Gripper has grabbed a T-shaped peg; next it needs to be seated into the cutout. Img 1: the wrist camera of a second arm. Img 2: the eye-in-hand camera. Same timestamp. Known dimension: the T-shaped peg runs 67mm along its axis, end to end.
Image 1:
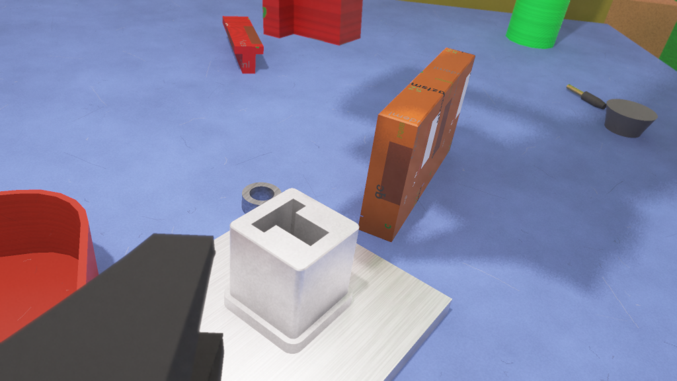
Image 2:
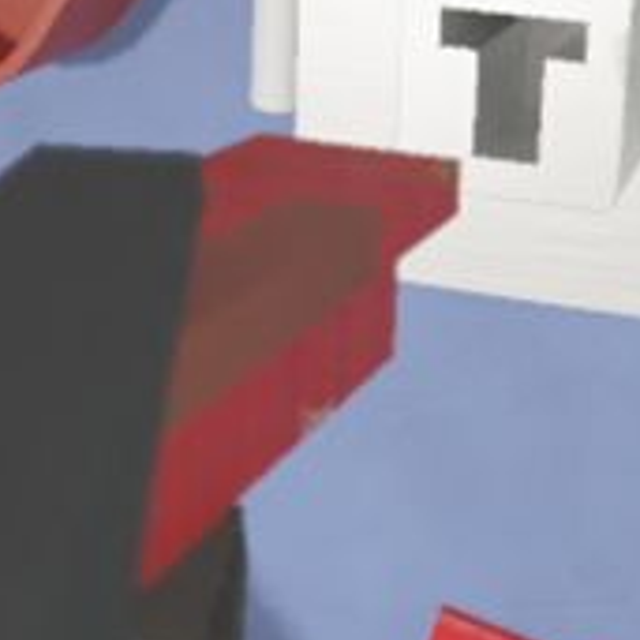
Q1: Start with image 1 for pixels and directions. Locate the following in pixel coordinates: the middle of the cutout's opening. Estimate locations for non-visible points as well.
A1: [295, 224]

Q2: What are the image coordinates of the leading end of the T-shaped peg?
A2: [318, 34]

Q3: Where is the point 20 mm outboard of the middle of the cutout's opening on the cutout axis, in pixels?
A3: [300, 174]

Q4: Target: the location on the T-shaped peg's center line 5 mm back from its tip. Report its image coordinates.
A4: [319, 14]

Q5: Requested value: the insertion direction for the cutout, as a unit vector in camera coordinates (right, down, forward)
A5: [-0.12, 0.82, 0.56]

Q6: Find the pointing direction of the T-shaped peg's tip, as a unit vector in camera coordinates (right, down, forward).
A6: [-0.04, 0.85, 0.52]

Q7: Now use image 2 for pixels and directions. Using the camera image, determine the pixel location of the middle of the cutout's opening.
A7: [509, 88]

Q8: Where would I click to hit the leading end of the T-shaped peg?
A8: [354, 248]

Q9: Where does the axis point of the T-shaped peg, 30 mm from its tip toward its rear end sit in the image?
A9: [224, 335]

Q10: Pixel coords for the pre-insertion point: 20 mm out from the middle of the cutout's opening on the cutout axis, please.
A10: [468, 124]

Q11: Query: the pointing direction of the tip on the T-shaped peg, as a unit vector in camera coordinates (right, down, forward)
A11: [0.21, -0.12, 0.97]

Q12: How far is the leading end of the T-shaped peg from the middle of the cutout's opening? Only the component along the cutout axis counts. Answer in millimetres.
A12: 64.5 mm

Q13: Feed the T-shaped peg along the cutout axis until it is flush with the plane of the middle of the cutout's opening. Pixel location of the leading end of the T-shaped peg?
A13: [517, 95]

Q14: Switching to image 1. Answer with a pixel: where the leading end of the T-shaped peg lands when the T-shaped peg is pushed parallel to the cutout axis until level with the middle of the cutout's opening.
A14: [300, 224]

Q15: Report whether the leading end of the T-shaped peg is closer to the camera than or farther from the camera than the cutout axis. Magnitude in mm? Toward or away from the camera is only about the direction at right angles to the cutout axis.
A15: farther, 0.5 mm

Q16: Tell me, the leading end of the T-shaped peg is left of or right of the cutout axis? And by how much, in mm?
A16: right, 1.4 mm

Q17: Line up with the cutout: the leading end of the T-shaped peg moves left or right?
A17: left

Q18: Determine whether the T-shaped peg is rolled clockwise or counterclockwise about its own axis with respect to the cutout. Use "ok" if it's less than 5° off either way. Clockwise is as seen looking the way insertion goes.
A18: ok

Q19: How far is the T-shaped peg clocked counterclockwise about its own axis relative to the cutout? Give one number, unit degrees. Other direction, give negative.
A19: 1

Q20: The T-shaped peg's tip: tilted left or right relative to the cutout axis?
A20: right

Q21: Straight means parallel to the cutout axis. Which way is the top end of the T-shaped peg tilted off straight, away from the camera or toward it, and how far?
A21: Away from the camera, 3 degrees

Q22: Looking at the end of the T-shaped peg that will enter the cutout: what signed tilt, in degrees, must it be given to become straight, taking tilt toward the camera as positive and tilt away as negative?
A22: -3°
